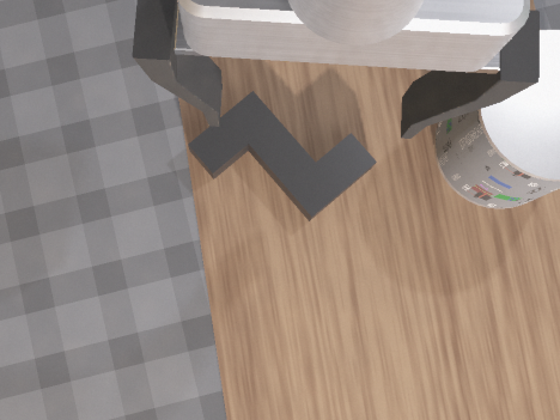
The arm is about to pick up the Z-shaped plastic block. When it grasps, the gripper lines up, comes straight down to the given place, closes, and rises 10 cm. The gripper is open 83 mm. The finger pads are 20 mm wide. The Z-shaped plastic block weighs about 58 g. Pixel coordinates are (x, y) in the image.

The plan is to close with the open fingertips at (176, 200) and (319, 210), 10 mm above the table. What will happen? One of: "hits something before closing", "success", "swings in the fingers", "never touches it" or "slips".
hits something before closing
